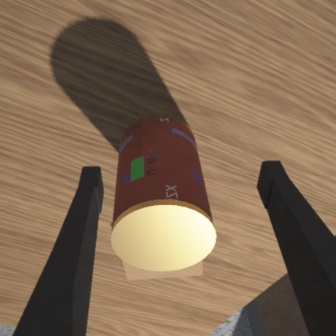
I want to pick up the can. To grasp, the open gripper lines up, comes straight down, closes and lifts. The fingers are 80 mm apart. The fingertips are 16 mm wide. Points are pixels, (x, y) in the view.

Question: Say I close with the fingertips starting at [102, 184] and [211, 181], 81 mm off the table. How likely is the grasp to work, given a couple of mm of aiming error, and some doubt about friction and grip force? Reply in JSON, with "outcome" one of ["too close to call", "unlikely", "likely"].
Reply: {"outcome": "too close to call"}
